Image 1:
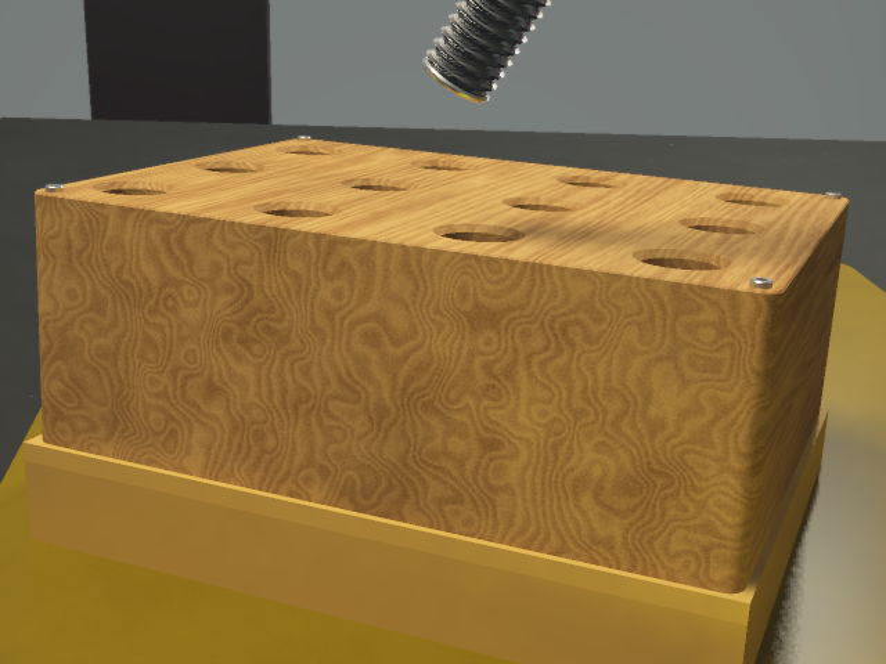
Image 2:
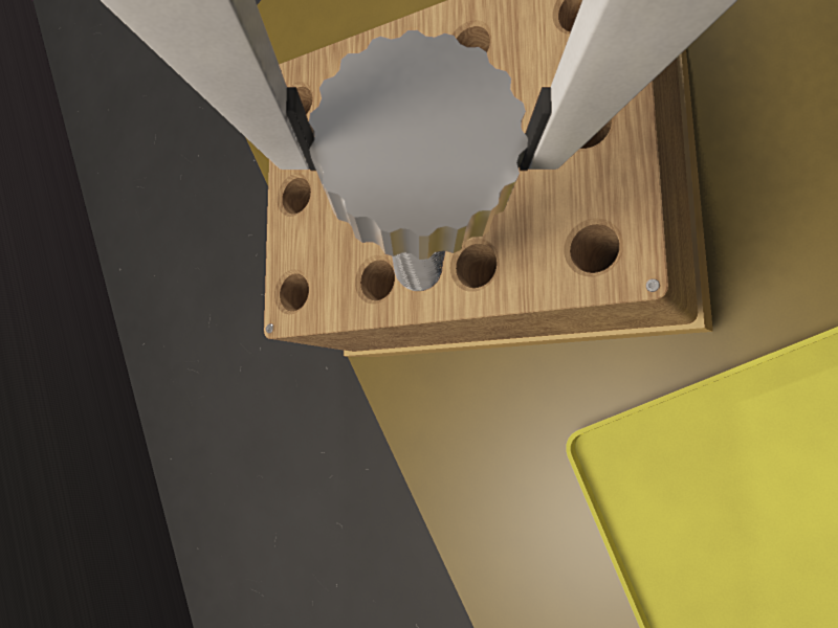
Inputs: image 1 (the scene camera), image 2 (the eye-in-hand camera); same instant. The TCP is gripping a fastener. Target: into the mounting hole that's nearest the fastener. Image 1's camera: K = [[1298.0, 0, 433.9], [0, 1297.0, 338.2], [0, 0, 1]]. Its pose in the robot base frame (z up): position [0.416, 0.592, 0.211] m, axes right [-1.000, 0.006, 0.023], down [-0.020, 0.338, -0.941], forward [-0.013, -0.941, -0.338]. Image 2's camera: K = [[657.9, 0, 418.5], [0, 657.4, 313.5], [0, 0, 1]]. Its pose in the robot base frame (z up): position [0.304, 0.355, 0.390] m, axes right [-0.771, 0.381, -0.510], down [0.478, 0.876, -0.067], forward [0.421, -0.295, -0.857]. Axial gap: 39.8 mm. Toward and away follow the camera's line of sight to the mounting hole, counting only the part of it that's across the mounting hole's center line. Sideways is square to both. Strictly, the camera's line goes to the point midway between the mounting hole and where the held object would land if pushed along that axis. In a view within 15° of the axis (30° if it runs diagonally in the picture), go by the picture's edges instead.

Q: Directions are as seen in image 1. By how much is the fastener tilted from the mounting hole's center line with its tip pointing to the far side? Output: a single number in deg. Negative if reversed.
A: 12

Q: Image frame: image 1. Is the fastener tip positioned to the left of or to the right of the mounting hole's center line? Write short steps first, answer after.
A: Tip at [453, 82], mounting hole at [478, 232]
Gap along the axis ≈ 39.8 mm
Pushed straight in, it lands at [445, 235]
Its miss has a component of 33.1 px left
Scale that way ≈ 3.77 px/mm
Offset = 33.1 / 3.77 = 8.8 mm
Answer: left

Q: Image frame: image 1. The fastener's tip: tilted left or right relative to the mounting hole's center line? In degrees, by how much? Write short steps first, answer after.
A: Tip at [453, 82]
20 mm back along its center line: [496, 15]
If it were straight, that would be at [458, 1]
The difference has a component of 38.5 px right
At about 4.01 px/mm, that's 38.5 / 4.01 = 9.6 mm
Its tail end leans asin(9.6 / 20) = 29° that way, so its tip points left
Answer: 29 deg left

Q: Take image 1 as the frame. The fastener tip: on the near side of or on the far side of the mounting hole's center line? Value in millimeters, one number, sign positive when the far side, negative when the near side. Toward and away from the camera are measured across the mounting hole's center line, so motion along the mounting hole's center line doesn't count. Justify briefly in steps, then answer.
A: Image 1: tip at [453, 82], mounting hole at [478, 232]
Image 2: tip at [418, 268], mounting hole at [474, 264]
Let g be the gap along the axis, d the offset away from image 1's camera, and s the offset to the right in image 1
s ≈ -8.8 mm
In image 1 it looks 37.8 mm out along the axis: 0.98 g + 0.19 d = 37.8
In image 2 it looks 10.9 mm across the axis (down is positive): -0.64 d - 0.77 s = 10.9
Solving: g = 39.8 mm, d = -6.4 mm
Answer: -6.4

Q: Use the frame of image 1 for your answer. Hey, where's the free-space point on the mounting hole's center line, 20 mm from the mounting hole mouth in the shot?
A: [483, 158]

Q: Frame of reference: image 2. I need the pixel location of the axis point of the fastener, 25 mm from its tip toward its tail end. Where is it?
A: [418, 252]

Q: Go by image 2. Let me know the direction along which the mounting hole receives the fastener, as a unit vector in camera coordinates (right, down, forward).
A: [0.51, 0.14, 0.85]

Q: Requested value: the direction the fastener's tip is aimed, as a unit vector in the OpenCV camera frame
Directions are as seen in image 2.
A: [0.00, 0.17, 0.99]

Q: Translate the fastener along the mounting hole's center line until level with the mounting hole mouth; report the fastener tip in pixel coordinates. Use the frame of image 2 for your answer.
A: [462, 285]

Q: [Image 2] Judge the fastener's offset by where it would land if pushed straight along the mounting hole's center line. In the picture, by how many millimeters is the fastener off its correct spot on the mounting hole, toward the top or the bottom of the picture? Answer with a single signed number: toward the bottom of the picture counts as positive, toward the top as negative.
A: +10.8 mm

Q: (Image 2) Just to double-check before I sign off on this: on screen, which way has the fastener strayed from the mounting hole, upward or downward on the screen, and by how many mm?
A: Downward, 10.8 mm
